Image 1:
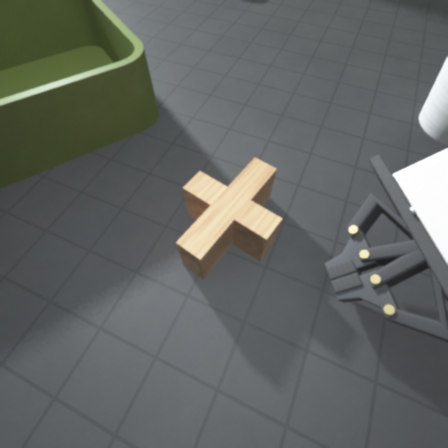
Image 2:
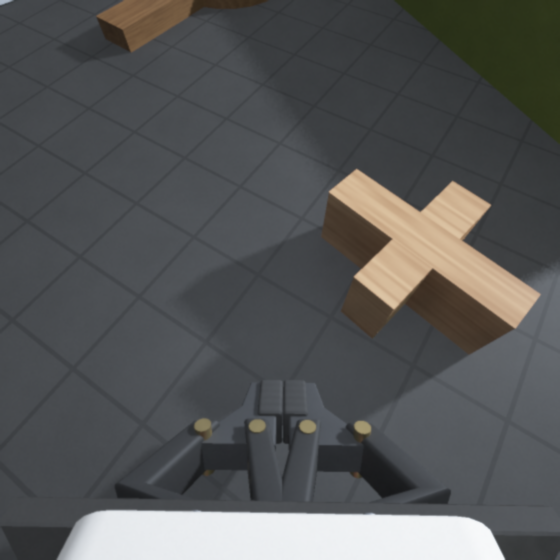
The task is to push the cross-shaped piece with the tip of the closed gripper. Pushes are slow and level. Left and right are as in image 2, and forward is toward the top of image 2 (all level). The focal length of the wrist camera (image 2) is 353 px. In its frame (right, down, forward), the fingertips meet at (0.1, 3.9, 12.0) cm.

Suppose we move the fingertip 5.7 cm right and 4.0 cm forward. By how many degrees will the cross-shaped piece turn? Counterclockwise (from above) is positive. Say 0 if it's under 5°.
32
